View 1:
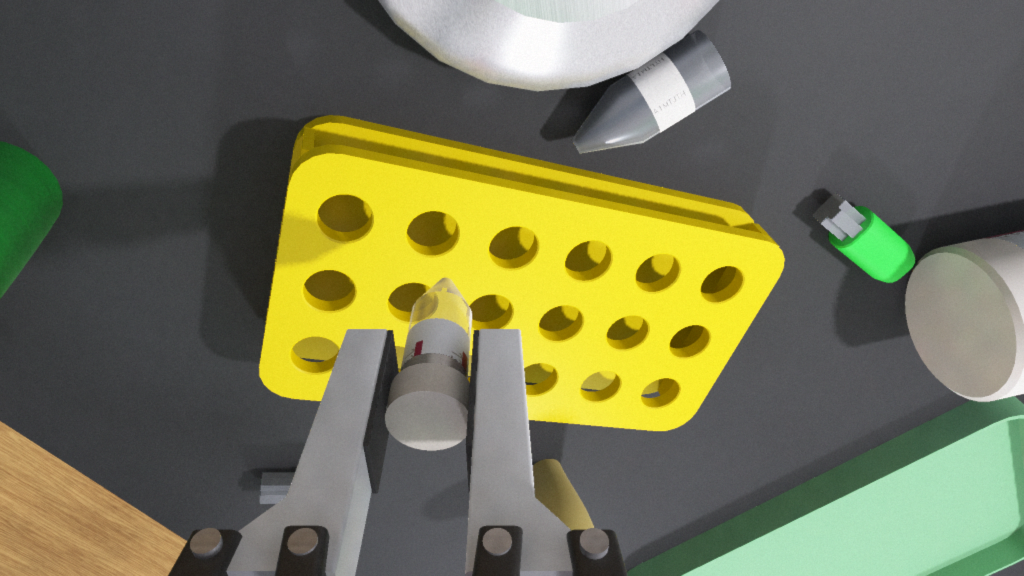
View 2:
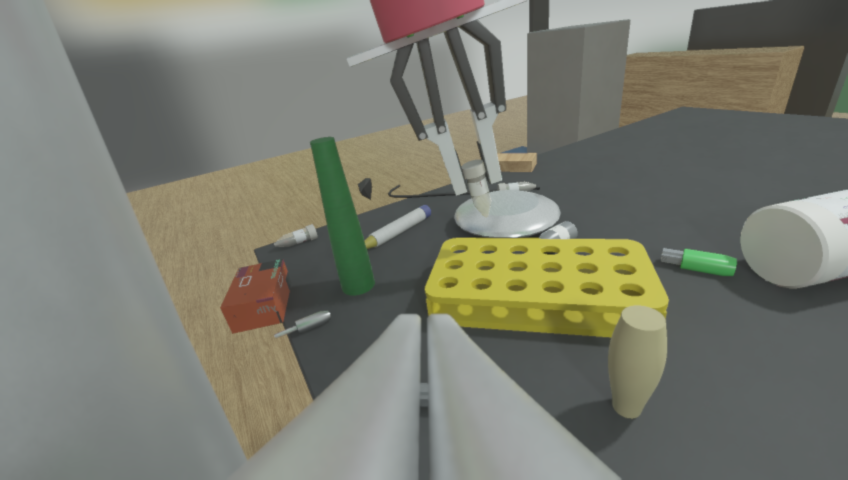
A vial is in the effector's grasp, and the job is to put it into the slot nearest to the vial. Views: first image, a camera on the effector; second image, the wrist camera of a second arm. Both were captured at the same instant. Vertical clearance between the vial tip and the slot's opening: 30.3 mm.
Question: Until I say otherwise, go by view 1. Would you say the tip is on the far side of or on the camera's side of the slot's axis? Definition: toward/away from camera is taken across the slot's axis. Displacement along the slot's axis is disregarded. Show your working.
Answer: View 1: tip at (445, 283), slot at (432, 234)
View 2: tip at (486, 216), slot at (488, 249)
Let g be the gap along the axis, d the offset away from view 1's camera, and s the offset to the right in view 1
s ≈ 0.9 mm
In view 1 it looks 13.1 mm out along the axis: 0.52 g + 0.85 d = 13.1
In view 2 it looks 27.9 mm out along the axis: 0.86 g - 0.48 d + 0.15 s = 27.9
Solving: g = 30.5 mm, d = -3.2 mm
Final answer: Camera's side

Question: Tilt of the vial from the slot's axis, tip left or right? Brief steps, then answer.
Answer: Tip at (445, 283)
30 mm back along its center line: (435, 361)
If it were straight, that would be at (461, 358)
The difference has a component of 25.5 px left
At about 4.42 px/mm, that's 25.5 / 4.42 = 5.8 mm
Its tail end leans asin(5.8 / 30) = 11° that way, so its tip points right
Final answer: Right
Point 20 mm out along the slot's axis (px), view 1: (440, 272)
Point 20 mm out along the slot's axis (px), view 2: (487, 228)
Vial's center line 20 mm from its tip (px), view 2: (480, 195)
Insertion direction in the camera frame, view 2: [0.13, 0.87, 0.47]
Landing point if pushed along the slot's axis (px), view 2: (487, 247)
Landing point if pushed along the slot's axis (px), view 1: (434, 224)
